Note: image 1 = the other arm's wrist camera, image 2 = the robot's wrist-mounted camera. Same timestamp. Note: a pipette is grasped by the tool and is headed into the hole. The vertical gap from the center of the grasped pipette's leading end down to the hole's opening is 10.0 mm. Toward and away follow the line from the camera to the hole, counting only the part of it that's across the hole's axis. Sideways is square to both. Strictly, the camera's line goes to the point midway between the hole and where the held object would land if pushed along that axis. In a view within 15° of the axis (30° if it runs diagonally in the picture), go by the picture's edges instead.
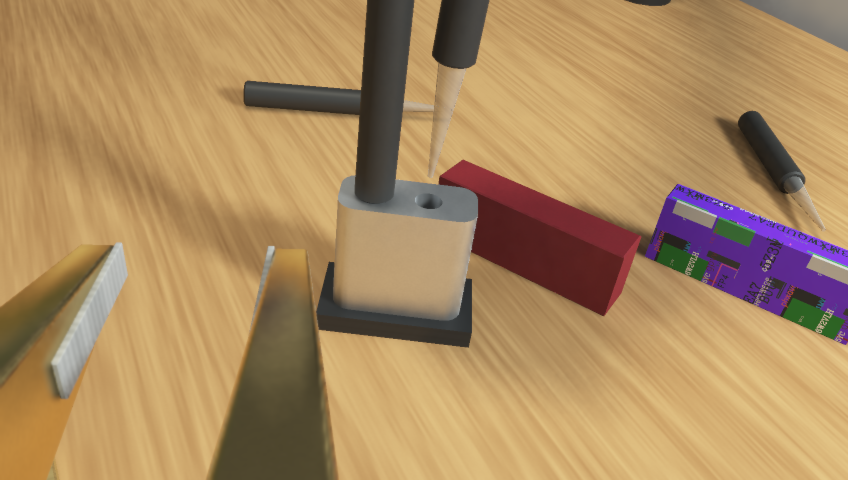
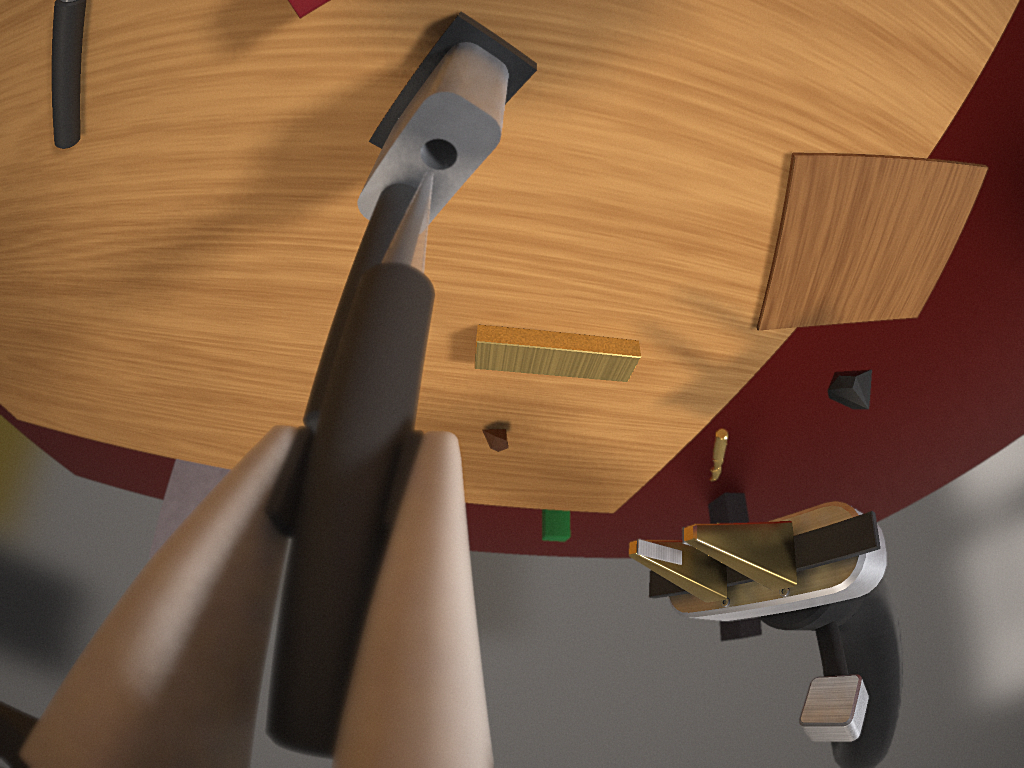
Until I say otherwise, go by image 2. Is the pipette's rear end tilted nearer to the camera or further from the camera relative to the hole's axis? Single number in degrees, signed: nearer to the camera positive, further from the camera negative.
3
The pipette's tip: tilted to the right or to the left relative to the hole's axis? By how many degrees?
0°
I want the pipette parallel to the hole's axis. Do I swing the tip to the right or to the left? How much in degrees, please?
0°
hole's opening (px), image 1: (428, 201)
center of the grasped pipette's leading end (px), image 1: (430, 176)
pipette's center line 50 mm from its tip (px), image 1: (456, 42)
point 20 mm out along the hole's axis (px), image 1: (435, 153)
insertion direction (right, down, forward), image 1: [-0.11, 0.80, 0.59]
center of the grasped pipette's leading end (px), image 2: (429, 173)
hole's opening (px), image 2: (438, 154)
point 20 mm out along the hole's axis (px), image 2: (426, 194)
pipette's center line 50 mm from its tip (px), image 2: (391, 311)
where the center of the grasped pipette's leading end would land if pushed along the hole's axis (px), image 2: (435, 155)
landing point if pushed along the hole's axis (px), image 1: (427, 199)
